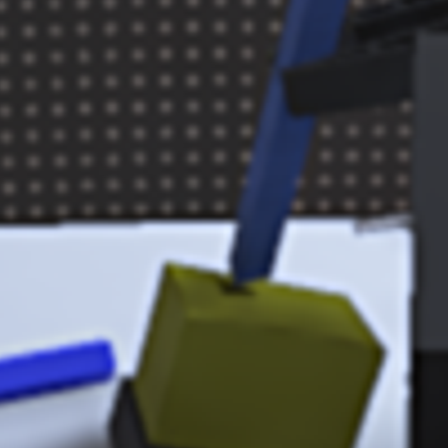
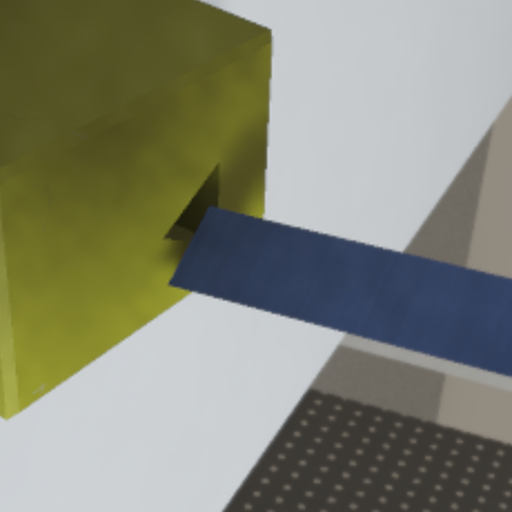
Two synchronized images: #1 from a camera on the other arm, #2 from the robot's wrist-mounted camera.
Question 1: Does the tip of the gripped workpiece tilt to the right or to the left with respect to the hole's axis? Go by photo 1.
right
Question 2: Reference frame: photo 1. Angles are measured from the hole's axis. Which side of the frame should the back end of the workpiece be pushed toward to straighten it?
Right
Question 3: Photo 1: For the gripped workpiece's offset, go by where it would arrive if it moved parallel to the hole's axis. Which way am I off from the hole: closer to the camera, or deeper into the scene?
Deeper into the scene.
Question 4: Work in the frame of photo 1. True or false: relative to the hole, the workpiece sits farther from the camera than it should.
True
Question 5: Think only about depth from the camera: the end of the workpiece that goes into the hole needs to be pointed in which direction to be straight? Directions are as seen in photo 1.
Toward the camera
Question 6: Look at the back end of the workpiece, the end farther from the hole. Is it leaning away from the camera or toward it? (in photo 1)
Toward it
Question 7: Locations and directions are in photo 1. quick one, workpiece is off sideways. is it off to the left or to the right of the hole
to the right
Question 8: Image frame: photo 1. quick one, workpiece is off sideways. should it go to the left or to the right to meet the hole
to the left
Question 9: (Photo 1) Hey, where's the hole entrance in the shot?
(233, 288)
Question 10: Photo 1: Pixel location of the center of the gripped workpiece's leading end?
(244, 274)
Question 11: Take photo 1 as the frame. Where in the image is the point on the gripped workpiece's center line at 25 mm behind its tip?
(266, 188)
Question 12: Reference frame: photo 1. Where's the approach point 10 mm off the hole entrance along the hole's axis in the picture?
(244, 252)
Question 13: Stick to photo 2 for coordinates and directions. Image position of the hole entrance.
(200, 214)
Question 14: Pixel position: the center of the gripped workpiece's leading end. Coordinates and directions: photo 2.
(199, 259)
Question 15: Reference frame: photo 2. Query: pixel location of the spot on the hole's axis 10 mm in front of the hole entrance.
(258, 242)
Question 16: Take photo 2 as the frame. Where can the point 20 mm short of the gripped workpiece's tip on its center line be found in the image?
(324, 291)
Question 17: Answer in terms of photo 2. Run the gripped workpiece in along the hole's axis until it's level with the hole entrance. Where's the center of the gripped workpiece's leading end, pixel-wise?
(184, 252)
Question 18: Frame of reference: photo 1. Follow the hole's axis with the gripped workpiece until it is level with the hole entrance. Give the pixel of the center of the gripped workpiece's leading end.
(242, 284)
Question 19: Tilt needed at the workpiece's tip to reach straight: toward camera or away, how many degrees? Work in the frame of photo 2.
Toward, 2°
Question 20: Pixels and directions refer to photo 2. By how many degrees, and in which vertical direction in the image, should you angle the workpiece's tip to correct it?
10° up
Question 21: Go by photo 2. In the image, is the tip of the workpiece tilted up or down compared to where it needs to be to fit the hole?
down
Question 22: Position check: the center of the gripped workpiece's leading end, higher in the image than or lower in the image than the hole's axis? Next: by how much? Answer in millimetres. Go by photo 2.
5.6 mm lower
